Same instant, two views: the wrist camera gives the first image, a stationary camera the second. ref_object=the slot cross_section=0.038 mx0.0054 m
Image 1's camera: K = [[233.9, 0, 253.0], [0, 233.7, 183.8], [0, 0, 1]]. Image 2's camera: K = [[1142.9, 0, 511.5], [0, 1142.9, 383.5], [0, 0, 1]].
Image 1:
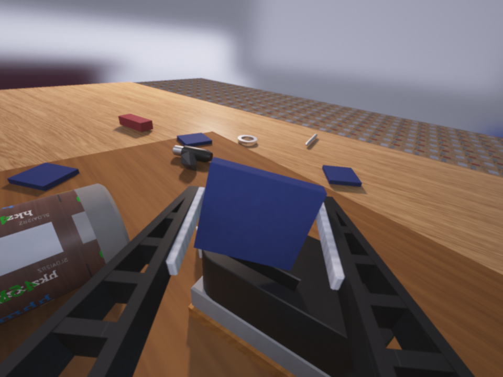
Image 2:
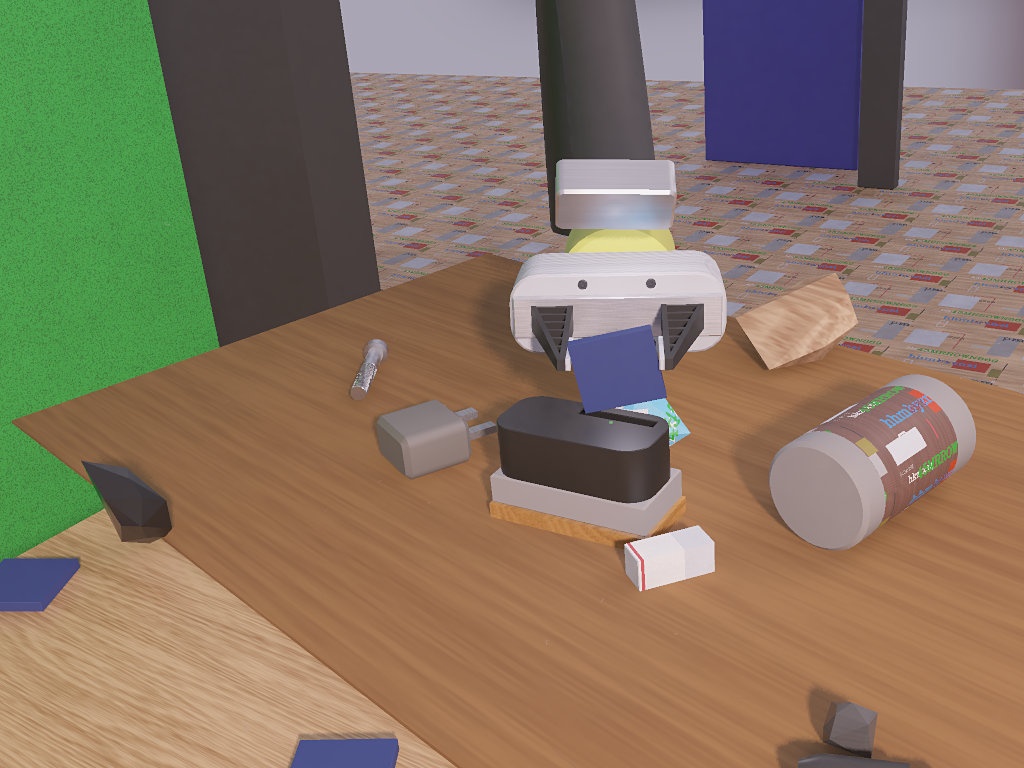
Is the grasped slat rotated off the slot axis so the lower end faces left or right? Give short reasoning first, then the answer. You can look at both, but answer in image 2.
Lower end at (626, 403)
30 mm back along its center line: (611, 345)
If it were straight, that would be at (622, 342)
The difference has a component of 11.8 px left
At about 2.26 px/mm, that's 11.8 / 2.26 = 5.2 mm
Its top leans asin(5.2 / 30) = 10° that way, so its lower end points right
Final answer: Right
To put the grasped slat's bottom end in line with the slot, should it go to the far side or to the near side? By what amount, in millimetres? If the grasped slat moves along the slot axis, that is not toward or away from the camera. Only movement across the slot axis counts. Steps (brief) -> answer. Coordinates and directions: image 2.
Image 2: lower end at (626, 403), slot at (617, 417)
Image 1: lower end at (243, 255), slot at (253, 262)
Let g be the gap along the axis, d the offset away from image 2's camera, and s the offset to the right in image 2
s ≈ 4.4 mm
In image 2 it looks 6.2 mm out along the axis: 0.9 g + 0.44 d = 6.2
In image 1 it looks 2.2 mm out along the axis: 0.66 g - 0.75 d - 0.05 s = 2.2
Solving: g = 5.9 mm, d = 2.0 mm
Final answer: 2.0 mm to the near side
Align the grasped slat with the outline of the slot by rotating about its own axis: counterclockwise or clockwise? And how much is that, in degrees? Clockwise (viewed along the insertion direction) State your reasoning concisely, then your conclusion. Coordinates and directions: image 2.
Across its lower end, its midline runs from (585, 411) to (666, 395)
Matched to the slot, that would run from (590, 401) to (663, 405)
So it's rolled about 26° counterclockwise
Final answer: 26° clockwise
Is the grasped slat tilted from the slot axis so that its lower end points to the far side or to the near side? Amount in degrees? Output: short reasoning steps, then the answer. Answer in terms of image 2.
If it were straight, the grasped slat would be seen about 65° from end-on
It's seen about 62° from end-on
Its top leans 65 - 62 = 3° to the near side, so its lower end points to the far side
Final answer: 3° to the far side
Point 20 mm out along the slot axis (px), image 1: (258, 224)
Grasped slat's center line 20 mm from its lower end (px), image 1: (257, 213)
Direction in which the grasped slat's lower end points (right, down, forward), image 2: [0.26, 0.86, 0.44]
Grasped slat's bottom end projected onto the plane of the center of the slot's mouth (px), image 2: (626, 415)
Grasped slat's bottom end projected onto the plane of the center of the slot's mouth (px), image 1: (242, 265)
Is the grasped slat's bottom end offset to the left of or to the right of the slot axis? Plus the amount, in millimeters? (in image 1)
4.3 mm left
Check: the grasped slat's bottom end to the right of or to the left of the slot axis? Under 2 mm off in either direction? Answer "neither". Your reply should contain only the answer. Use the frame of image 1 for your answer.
Left
